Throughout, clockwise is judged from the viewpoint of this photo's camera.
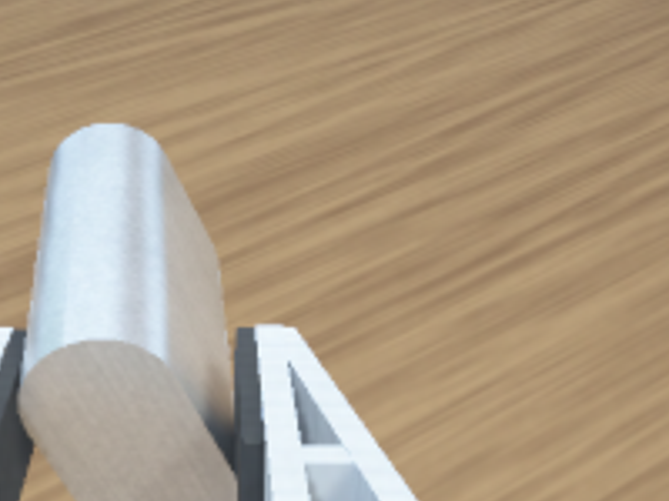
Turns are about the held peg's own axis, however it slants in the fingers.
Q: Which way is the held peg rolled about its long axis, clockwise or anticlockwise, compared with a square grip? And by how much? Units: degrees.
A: anticlockwise, 24°
